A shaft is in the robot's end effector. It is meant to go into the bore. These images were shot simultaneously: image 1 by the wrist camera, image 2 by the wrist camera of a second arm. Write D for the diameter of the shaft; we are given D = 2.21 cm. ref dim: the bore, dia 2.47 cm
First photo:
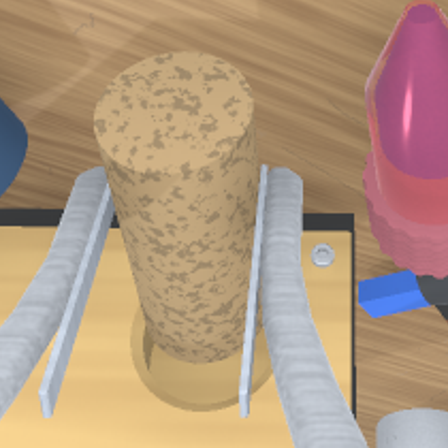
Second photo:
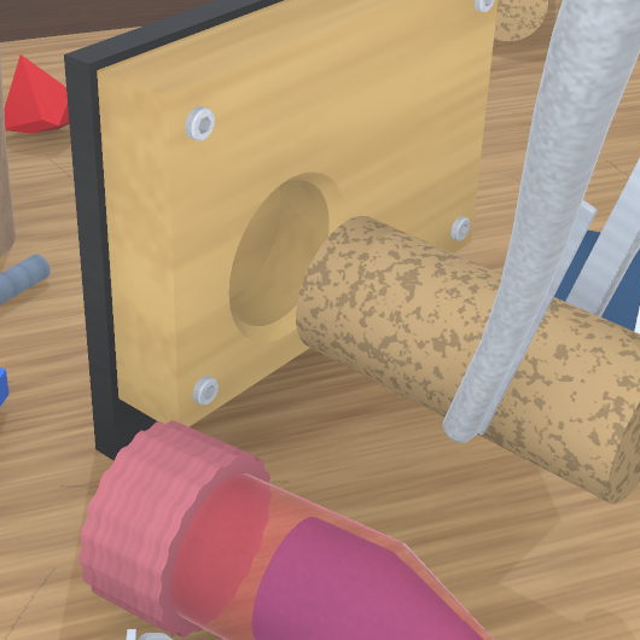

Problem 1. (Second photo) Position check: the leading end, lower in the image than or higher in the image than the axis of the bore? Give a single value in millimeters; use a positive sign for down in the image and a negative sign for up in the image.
0.3

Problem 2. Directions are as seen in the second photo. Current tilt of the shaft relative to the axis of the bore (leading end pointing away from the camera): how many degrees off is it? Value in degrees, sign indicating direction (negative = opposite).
-2

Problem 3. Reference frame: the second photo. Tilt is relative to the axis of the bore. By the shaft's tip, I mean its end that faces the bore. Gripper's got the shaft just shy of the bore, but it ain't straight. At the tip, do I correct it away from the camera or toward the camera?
Away

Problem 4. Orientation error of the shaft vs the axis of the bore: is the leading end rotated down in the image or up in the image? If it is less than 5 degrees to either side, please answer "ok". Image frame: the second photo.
ok
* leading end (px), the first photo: [207, 300]
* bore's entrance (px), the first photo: [209, 328]
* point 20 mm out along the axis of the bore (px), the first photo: [200, 274]
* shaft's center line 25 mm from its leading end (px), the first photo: [193, 217]
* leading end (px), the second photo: [341, 283]
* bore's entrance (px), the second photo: [290, 258]
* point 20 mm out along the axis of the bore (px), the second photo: [392, 303]
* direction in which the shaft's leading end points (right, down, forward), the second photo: [-0.75, -0.39, 0.53]
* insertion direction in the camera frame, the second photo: [-0.74, -0.36, 0.57]
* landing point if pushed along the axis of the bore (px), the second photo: [288, 259]
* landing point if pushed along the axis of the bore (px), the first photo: [212, 328]
